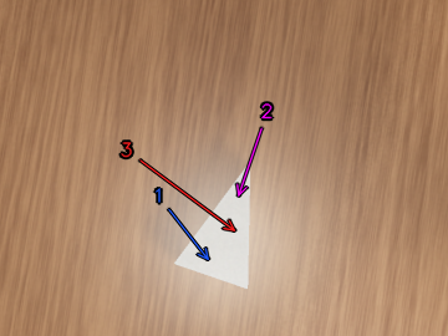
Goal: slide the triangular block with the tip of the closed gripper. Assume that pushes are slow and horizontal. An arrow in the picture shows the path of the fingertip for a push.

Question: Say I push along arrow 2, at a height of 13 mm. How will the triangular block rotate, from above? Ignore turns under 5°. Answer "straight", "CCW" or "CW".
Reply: straight
